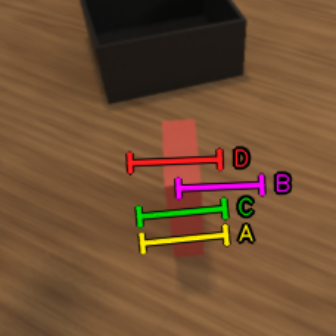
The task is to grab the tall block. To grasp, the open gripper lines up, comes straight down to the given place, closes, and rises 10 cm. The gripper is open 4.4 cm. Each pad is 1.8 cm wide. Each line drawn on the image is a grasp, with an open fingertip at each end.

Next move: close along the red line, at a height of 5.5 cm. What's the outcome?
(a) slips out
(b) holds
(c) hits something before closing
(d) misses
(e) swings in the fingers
b
